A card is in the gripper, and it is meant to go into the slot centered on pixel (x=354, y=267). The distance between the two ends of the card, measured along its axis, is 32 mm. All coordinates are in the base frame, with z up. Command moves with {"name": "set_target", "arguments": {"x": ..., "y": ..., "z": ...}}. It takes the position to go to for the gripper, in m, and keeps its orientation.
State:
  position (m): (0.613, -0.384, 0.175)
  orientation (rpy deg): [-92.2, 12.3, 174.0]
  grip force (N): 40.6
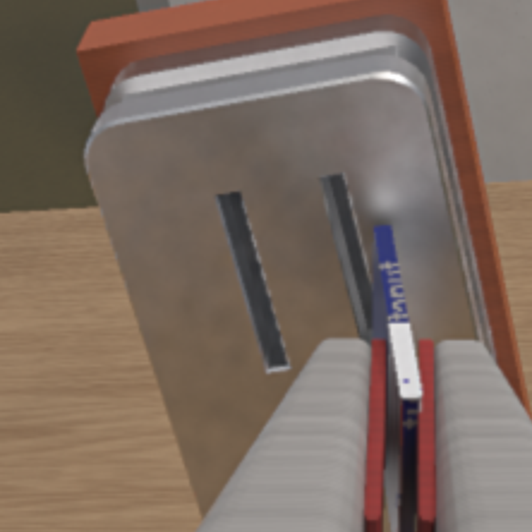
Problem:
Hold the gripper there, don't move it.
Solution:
{"name": "set_target", "arguments": {"x": 0.613, "y": -0.384, "z": 0.175}}
